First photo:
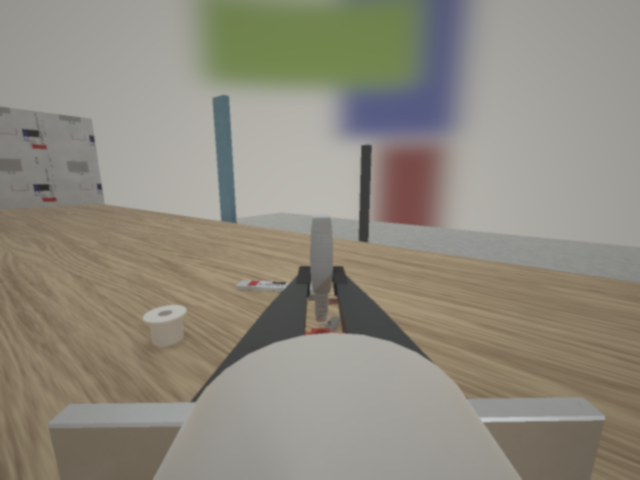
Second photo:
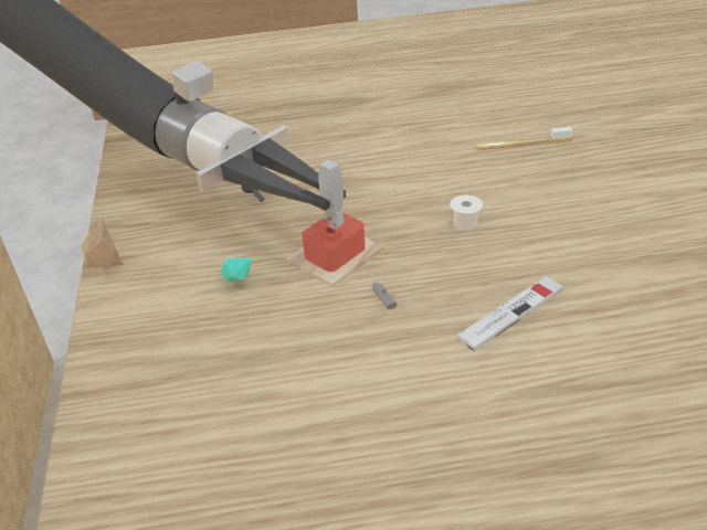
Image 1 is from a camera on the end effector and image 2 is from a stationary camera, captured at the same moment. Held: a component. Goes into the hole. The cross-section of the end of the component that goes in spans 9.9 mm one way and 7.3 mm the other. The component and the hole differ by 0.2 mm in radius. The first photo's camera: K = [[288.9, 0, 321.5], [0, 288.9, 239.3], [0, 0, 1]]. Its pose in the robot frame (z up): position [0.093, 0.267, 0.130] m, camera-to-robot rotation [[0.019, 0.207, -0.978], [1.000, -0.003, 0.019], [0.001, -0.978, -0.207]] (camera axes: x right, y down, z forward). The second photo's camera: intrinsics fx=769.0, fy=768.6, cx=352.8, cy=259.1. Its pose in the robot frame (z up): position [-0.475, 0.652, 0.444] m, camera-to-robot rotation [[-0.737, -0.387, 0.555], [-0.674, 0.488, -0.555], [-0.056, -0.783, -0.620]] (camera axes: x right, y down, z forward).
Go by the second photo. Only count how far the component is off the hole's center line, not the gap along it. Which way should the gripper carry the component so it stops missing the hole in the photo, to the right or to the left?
It should carry it to the left.
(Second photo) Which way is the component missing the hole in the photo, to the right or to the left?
It's missing it to the right.
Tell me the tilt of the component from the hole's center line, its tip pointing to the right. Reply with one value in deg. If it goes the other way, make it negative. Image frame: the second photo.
0
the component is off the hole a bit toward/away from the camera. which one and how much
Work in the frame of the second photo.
toward, 5 mm
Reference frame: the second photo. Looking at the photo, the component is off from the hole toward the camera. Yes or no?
Yes
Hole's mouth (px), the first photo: (320, 333)
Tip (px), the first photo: (321, 318)
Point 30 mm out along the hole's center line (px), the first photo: (320, 287)
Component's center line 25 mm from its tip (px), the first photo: (321, 280)
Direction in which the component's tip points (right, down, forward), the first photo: [0.00, 0.98, 0.21]
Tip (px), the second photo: (334, 226)
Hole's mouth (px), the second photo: (330, 230)
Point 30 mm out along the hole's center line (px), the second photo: (328, 202)
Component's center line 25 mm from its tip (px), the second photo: (332, 203)
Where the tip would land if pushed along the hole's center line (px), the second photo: (335, 232)
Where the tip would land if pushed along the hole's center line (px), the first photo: (321, 328)
